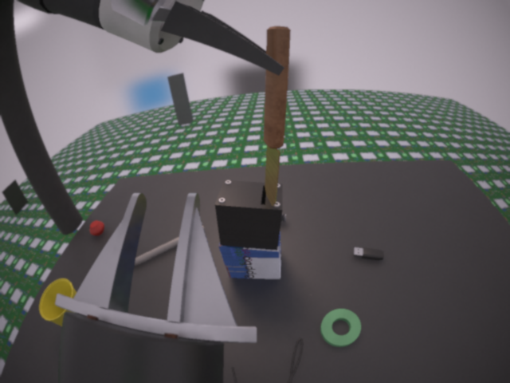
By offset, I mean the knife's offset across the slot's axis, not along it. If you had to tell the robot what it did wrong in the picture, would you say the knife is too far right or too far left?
I'd say it's too far right.

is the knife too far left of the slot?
no

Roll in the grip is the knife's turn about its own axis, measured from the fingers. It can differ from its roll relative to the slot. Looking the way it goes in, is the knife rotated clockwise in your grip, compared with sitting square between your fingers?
No

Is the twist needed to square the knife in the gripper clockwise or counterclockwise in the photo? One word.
clockwise

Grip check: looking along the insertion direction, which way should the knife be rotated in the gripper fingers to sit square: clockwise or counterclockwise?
Clockwise

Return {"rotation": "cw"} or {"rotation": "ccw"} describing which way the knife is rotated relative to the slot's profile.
{"rotation": "ccw"}

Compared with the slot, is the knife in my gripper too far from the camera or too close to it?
It's too close to the camera.

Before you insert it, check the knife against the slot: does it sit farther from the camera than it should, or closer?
Closer
